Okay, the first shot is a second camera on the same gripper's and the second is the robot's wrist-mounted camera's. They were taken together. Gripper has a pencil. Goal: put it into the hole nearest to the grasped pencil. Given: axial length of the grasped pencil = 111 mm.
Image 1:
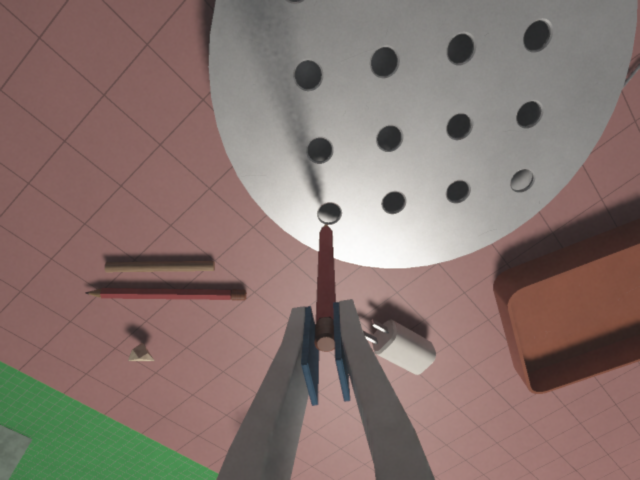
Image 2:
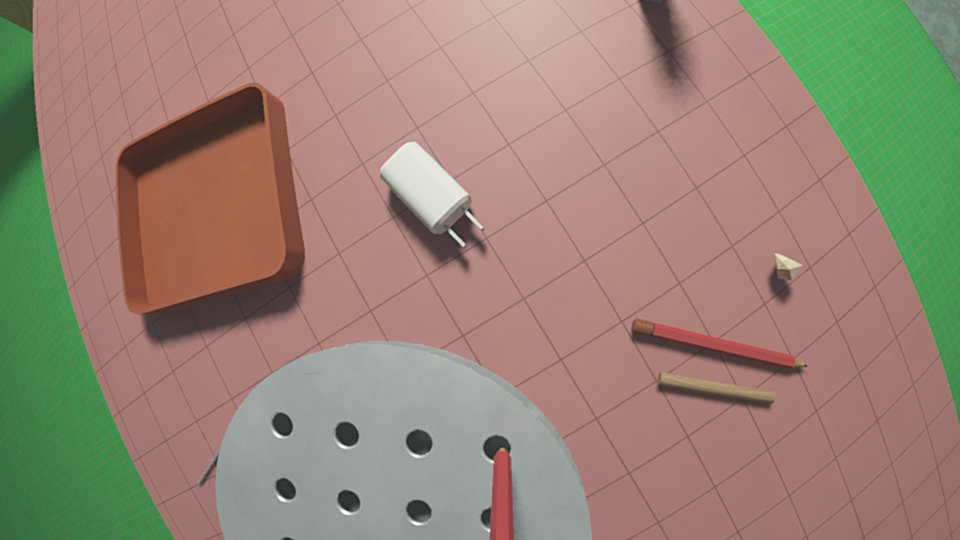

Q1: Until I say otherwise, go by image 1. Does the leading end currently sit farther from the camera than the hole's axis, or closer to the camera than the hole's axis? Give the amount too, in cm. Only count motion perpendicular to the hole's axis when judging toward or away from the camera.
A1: Farther, 0.30 cm
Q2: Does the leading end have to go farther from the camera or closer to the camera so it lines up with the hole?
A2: Closer
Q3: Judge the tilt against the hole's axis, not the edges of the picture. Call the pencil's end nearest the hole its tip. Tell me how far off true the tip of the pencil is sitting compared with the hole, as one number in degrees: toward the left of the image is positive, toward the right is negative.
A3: -4°
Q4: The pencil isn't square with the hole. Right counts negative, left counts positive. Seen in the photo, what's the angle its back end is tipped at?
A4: 4°
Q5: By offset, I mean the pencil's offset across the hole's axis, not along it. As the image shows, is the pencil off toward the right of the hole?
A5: No
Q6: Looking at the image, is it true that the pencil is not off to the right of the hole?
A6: Yes
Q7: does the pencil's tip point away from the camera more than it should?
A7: yes
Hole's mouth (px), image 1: (329, 213)
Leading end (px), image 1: (326, 224)
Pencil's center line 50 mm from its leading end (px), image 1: (326, 262)
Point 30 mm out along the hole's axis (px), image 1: (335, 237)
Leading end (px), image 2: (502, 447)
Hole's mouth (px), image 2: (496, 449)
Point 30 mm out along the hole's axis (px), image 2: (490, 469)
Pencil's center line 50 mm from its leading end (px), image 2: (502, 497)
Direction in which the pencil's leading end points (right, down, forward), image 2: [0.06, -0.01, 1.00]
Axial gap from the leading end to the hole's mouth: 0.71 cm
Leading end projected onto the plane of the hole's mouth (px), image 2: (503, 443)
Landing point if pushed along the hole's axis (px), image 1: (324, 219)
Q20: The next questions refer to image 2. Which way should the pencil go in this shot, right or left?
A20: It should go left.
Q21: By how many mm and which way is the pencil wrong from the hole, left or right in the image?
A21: 2.6 mm right
